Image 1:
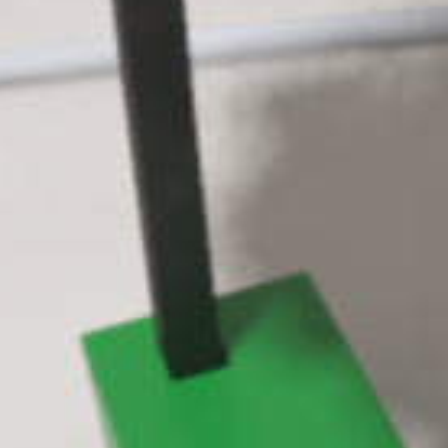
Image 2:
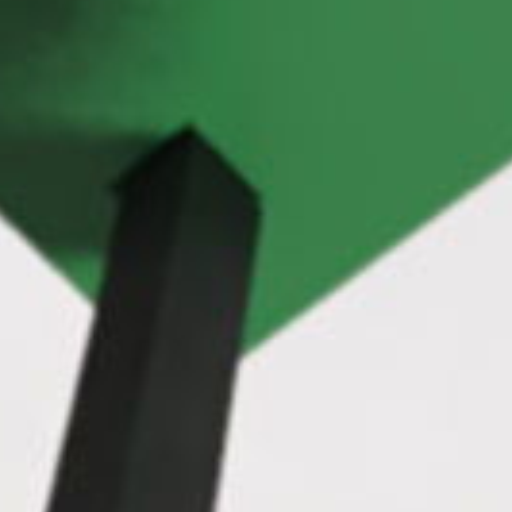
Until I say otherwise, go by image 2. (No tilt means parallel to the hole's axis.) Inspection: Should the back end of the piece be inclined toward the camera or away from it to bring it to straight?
The back end should be inclined 2° away from the camera.

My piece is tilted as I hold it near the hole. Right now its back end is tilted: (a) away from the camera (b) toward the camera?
b

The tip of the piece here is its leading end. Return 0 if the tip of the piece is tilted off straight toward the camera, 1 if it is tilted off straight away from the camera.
1

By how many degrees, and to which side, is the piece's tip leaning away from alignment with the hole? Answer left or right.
2 degrees, right

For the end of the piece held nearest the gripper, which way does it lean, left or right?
left
